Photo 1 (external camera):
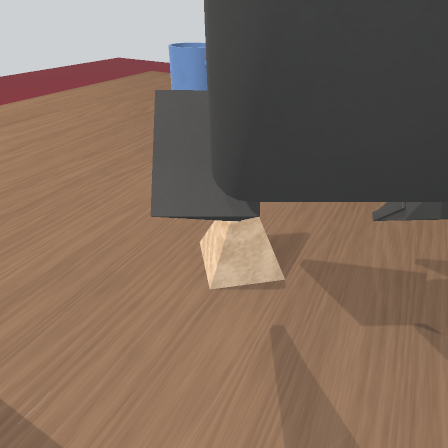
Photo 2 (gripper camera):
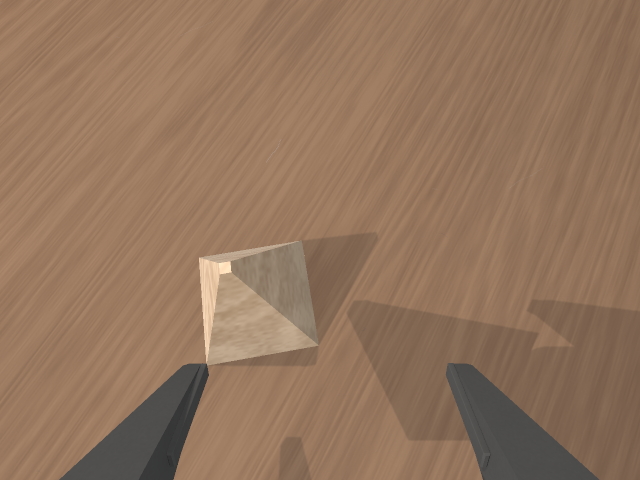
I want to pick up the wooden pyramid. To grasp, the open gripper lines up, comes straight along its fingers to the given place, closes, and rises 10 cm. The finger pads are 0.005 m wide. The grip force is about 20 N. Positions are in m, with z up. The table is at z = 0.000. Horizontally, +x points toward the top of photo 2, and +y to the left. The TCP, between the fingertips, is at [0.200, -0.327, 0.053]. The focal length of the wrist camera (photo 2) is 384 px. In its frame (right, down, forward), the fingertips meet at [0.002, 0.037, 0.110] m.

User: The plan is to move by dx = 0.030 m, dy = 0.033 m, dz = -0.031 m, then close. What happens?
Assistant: It's held firmly, and lifts cleanly.

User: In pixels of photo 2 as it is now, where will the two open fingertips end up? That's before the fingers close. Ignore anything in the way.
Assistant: [153, 288] and [328, 288]
